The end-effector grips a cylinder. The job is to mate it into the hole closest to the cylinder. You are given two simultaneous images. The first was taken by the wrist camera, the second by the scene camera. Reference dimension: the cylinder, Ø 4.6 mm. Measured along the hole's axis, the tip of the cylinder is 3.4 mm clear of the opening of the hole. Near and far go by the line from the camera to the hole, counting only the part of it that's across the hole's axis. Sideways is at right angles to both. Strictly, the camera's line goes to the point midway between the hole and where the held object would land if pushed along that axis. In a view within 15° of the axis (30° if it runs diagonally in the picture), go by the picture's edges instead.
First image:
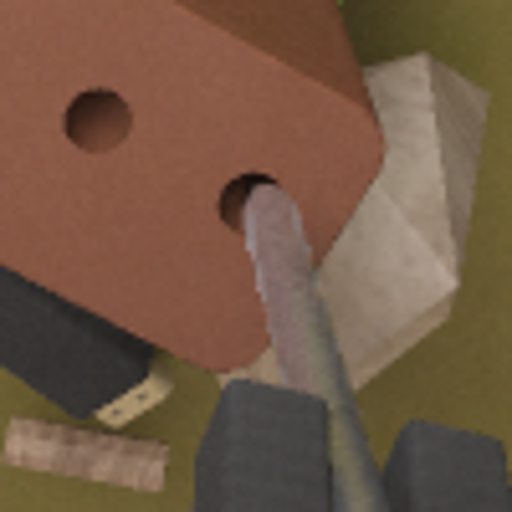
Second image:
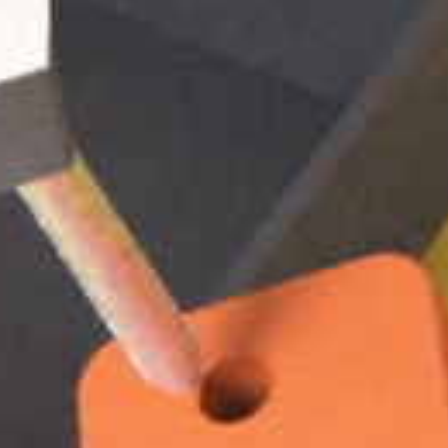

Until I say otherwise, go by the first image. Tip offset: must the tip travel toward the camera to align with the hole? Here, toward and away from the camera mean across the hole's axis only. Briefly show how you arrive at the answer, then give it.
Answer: The first image: tip at (264, 197), hole at (252, 204)
The second image: tip at (185, 380), hole at (235, 389)
Let g be the gap along the axis, d the offset away from the first image's camera, and s the offset to the right in the first image
s ≈ 1.2 mm
In the first image it looks -0.3 mm out along the axis: 0.5 g + 0.86 d - 0.01 s = -0.3
In the second image it looks -2.6 mm across the axis (right is positive): 0.94 d - 0.35 s = -2.6
Solving: g = 3.4 mm, d = -2.3 mm
Answer: No
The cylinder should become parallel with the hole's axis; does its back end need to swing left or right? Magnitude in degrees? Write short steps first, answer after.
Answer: Tip at (264, 197)
30 mm back along its center line: (334, 449)
If it were straight, that would be at (312, 444)
The difference has a component of 21.1 px right
At about 15.41 px/mm, that's 21.1 / 15.41 = 1.4 mm
Its back end leans asin(1.4 / 30) = 3° that way, so its tip points left
Answer: Left, 3°
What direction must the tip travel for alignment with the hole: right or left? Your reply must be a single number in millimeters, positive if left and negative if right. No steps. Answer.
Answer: +1.2
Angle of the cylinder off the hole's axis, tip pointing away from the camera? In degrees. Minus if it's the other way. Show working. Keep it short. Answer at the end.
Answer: If it were straight, the cylinder would be seen about 30° from end-on
It's seen about 32° from end-on
Its back end leans 32 - 30 = 2° away from the camera, so its tip points toward the camera
Answer: -2
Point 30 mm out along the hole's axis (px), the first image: (294, 445)
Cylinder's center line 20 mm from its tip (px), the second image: (67, 201)
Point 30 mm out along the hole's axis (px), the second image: (65, 130)
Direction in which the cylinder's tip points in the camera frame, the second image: [0.39, 0.63, 0.67]
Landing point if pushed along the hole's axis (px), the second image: (203, 407)
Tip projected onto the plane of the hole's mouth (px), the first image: (260, 176)
